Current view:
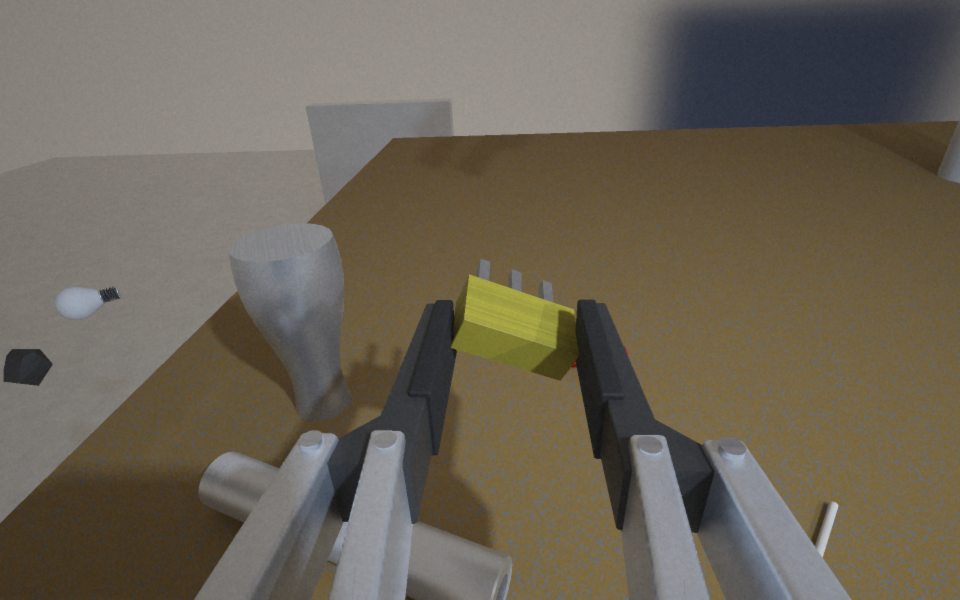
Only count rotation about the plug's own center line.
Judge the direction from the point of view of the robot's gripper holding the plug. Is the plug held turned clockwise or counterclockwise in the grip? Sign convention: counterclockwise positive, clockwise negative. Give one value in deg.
-24
